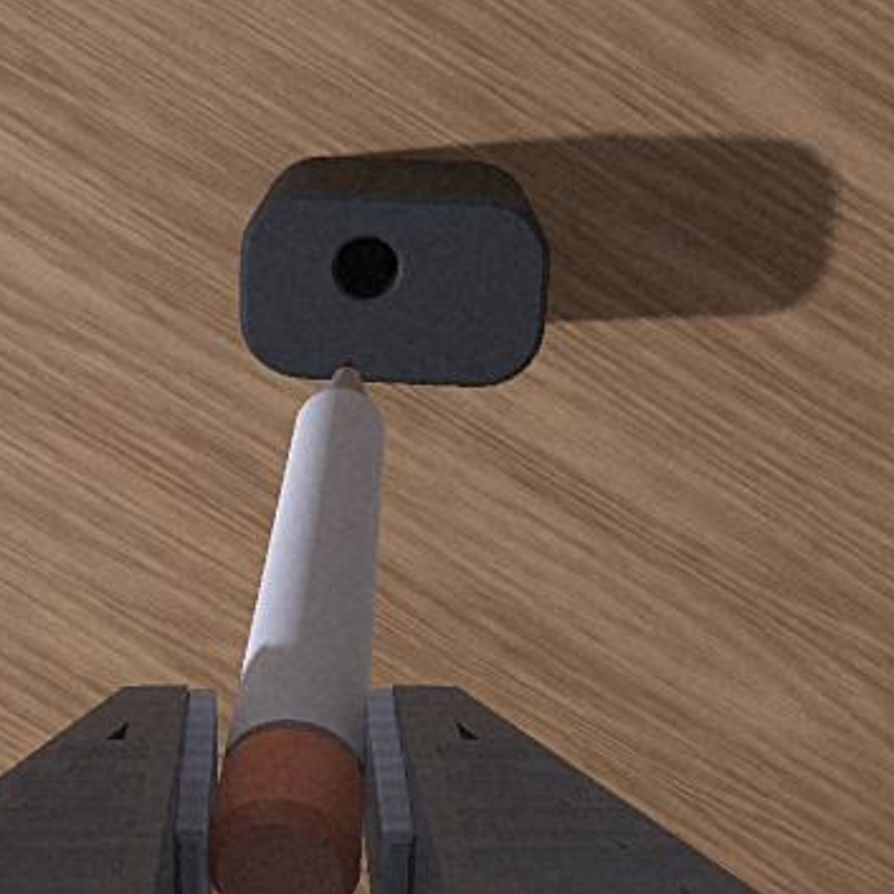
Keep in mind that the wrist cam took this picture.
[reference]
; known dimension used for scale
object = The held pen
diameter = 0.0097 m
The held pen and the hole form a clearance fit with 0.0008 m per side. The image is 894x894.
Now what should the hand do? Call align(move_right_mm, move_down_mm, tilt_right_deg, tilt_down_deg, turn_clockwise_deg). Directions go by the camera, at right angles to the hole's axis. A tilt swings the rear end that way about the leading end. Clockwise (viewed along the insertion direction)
align(0.1, 4.3, 0, -4, 0)
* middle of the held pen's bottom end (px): (349, 362)
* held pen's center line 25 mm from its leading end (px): (337, 447)

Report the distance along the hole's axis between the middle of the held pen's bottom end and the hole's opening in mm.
Can't tell exactly from nearly end-on: probably 66 to 89 mm. A look from the side would settle it.
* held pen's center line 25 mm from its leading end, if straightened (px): (338, 432)
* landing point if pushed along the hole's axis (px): (367, 245)
